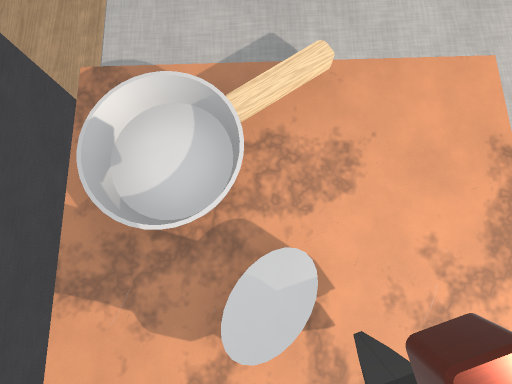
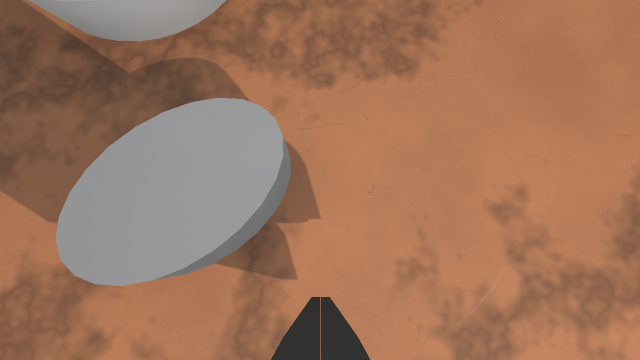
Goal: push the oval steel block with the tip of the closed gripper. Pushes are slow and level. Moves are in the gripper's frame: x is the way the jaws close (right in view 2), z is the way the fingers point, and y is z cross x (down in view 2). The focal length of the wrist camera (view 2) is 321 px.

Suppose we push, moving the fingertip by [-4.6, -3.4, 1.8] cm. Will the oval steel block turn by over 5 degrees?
No.
